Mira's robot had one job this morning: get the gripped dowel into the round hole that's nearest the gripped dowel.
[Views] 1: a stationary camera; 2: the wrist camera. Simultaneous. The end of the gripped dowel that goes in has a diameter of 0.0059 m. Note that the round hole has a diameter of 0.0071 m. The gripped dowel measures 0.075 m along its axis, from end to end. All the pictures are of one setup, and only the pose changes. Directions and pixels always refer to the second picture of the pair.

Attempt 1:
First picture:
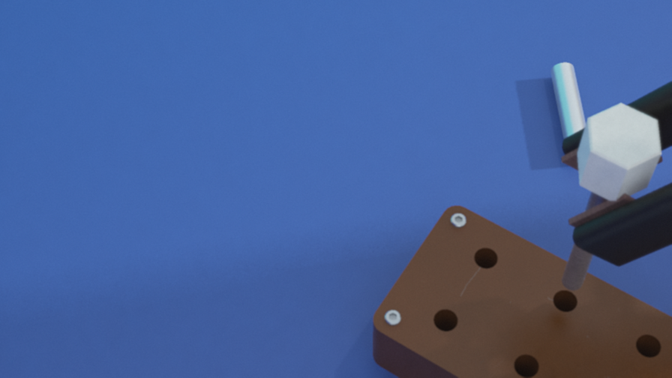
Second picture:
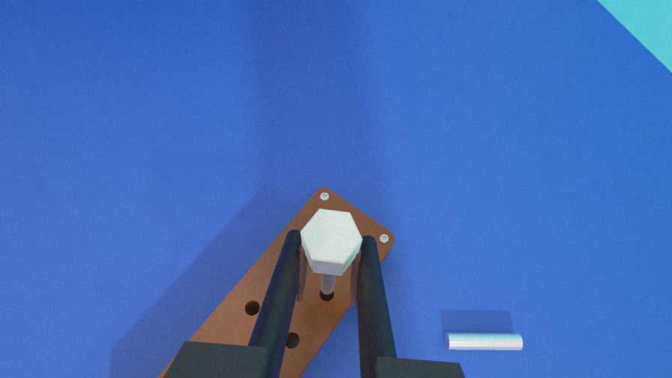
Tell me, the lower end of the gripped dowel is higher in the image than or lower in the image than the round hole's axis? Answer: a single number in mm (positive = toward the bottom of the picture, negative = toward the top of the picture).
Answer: 0

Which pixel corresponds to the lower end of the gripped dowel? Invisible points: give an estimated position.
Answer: (327, 288)

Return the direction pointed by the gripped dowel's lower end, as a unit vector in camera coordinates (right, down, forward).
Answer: [-0.04, 0.42, 0.91]

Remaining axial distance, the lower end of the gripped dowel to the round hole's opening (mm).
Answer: 13 mm

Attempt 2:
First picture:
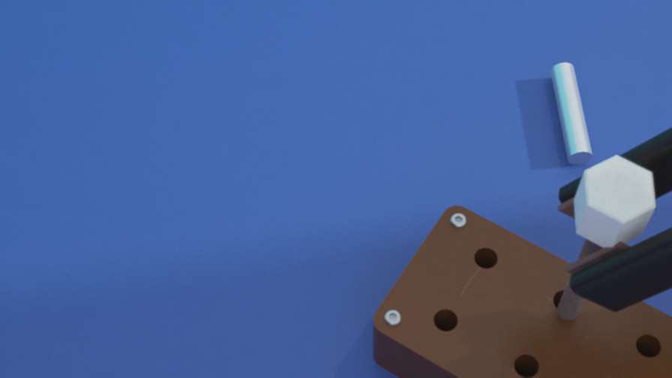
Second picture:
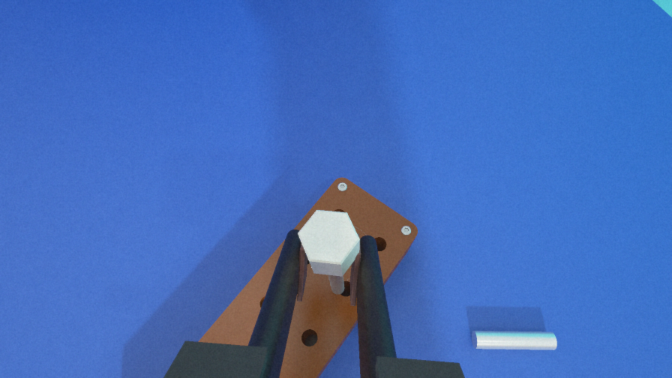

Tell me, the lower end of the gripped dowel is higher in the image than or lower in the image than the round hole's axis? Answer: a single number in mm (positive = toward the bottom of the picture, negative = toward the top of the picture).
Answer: 0

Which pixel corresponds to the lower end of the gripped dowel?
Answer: (337, 287)

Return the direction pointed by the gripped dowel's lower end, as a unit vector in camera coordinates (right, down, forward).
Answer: [0.04, 0.42, 0.91]

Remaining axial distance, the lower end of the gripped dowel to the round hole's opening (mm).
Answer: 1 mm

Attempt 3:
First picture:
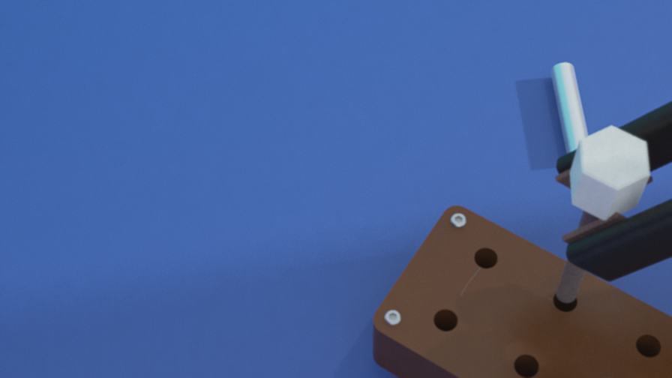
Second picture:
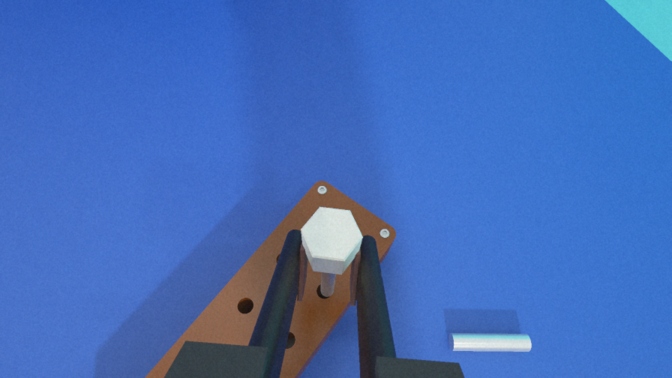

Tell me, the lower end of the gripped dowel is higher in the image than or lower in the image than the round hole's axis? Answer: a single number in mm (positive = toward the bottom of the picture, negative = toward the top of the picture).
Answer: 0

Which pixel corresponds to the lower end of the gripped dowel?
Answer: (327, 290)

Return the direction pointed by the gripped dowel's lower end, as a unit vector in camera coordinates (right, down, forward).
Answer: [-0.04, 0.44, 0.90]

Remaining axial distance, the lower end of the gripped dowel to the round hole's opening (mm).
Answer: 2 mm

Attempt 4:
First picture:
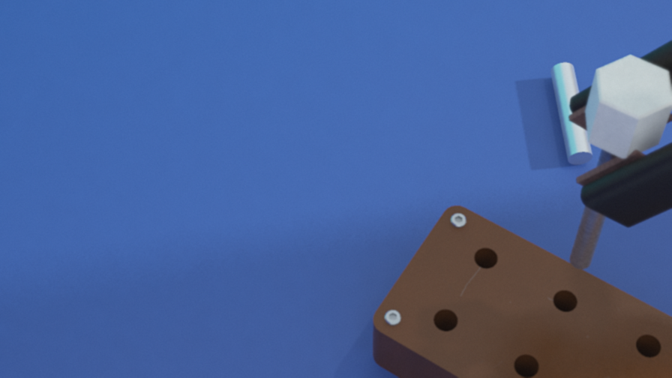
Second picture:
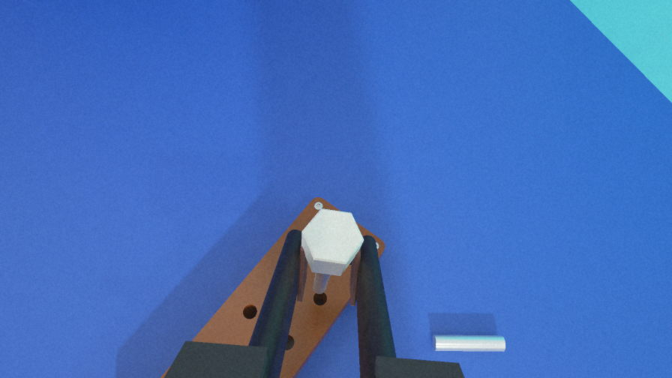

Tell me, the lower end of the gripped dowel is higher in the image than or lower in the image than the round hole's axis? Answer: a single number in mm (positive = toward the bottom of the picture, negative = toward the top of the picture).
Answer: 0

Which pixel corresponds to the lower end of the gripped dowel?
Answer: (319, 287)

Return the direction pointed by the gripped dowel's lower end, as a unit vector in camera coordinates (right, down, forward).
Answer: [-0.09, 0.42, 0.90]

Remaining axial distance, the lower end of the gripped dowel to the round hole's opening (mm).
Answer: 27 mm
